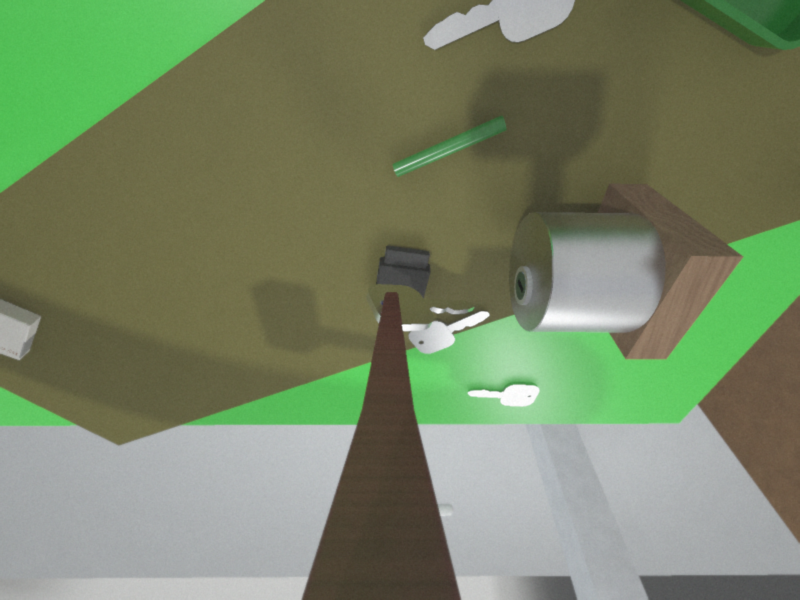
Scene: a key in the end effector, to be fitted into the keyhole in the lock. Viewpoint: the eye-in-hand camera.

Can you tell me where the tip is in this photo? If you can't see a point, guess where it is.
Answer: (472, 307)

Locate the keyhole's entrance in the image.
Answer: (520, 285)

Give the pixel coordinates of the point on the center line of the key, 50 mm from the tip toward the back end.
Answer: (385, 306)

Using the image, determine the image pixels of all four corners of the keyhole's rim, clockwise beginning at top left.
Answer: (518, 277), (523, 288), (522, 293), (517, 282)

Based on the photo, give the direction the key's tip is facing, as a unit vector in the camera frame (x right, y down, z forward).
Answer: [0.87, 0.02, 0.50]

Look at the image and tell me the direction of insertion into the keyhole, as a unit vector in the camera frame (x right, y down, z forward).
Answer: [1.00, 0.01, 0.01]

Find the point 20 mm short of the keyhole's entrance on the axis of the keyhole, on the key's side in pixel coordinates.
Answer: (479, 285)

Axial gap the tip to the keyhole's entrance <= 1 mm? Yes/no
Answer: No

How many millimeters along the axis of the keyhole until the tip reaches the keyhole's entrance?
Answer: 21 mm

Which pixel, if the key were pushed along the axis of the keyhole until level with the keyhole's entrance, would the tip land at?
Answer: (513, 307)

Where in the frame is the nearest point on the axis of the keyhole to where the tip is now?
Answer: (476, 285)

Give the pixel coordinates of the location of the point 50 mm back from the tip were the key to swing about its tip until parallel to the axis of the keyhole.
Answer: (374, 306)

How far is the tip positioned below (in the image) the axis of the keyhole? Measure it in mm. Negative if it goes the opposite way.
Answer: 11

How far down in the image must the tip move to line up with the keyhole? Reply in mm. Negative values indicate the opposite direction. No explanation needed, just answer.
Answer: -11

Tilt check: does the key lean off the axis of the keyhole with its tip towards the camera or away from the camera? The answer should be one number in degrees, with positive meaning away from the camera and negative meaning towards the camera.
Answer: 29

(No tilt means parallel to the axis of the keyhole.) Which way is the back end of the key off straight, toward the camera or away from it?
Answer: Toward the camera, by 29°.

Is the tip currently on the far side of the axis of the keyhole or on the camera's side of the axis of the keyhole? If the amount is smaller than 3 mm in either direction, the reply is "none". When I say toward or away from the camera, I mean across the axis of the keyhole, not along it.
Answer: Far side

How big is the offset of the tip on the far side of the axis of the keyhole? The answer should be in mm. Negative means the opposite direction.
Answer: 10

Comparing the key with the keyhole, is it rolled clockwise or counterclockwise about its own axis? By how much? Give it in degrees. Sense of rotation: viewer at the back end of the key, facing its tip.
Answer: Can't tell exactly from this view: probably between 12° clockwise and 18° counterclockwise. I'd look again from closer, or from another side.
